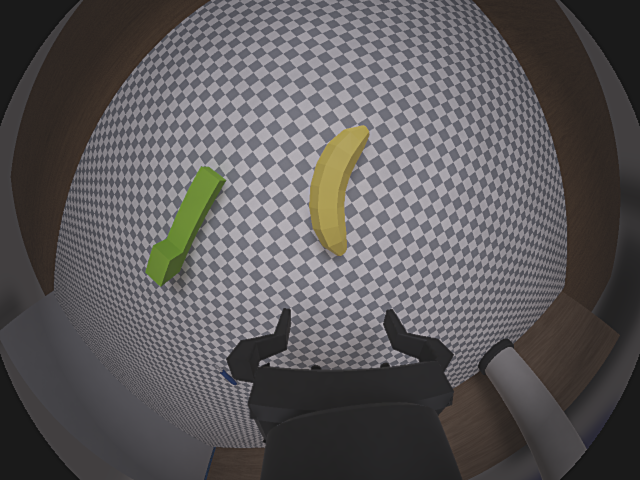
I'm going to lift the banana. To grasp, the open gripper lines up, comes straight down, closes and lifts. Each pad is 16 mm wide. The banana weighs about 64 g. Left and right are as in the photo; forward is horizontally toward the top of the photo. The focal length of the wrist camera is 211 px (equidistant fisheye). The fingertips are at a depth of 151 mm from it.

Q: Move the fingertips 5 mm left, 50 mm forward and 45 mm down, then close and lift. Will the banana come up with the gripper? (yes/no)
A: no

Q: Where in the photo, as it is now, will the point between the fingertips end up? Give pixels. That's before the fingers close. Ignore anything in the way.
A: (330, 238)

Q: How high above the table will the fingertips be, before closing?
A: 32 mm
